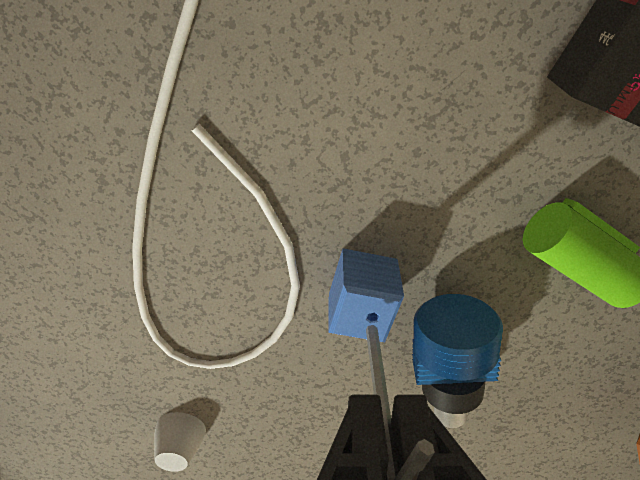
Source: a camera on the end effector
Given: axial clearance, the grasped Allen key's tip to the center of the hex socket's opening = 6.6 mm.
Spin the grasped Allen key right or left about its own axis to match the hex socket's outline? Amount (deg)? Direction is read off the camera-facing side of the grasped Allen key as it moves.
Unclear from this view: probably between 20 deg left and 8 deg right. I'd look again from closer, or from another side.
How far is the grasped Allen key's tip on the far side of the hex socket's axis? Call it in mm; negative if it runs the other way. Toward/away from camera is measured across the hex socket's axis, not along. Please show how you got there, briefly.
Tip at x=371, y=328, hex socket at x=372, y=318
Gap along the axis ≈ 6.6 mm
Pushed straight in, it lands at x=370, y=314
Its miss has a component of 3.7 px towards the camera
Scale that way ≈ 2.19 px/mm
Offset = 3.7 / 2.19 = 1.7 mm
=> -1.7
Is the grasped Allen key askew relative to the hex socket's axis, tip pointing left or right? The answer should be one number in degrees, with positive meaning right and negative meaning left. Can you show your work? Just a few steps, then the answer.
Tip at x=371, y=328
50 mm back along its center line: x=391, y=474
If it were straight, that would be at x=384, y=475
The difference has a component of 6.9 px right
At about 4.17 px/mm, that's 6.9 / 4.17 = 1.7 mm
Its back end leans asin(1.7 / 50) = 2° that way, so its tip points left
=> -2
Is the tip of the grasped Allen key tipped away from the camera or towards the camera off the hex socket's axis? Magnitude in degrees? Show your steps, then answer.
Tip at x=371, y=328
50 mm back along its center line: x=391, y=474
If it were straight, that would be at x=384, y=475
The difference has a component of 1.0 px towards the camera
At about 2.32 px/mm, that's 1.0 / 2.32 = 0.4 mm
Its back end leans asin(0.4 / 50) = 0° that way
=> 0 deg
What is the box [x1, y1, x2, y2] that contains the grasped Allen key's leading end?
[366, 324, 377, 332]
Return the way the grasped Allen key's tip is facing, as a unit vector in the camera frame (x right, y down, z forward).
[-0.01, -0.55, 0.83]
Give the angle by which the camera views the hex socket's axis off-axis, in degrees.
43 deg
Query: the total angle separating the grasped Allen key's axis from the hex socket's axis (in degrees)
2 deg
